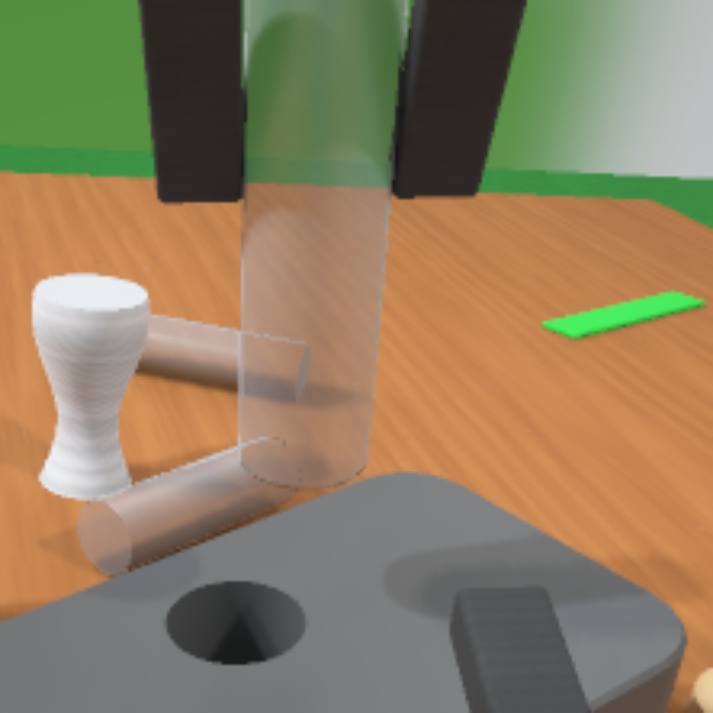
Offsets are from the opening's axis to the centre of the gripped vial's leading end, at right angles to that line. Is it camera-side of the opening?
No.
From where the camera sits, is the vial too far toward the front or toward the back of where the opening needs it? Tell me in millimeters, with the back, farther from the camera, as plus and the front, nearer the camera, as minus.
+5.3 mm
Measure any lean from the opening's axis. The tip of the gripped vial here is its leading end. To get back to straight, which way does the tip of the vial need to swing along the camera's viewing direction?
Away from the camera
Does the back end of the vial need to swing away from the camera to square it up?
No
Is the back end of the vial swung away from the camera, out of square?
Yes
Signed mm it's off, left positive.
-9.2 mm
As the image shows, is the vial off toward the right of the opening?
Yes
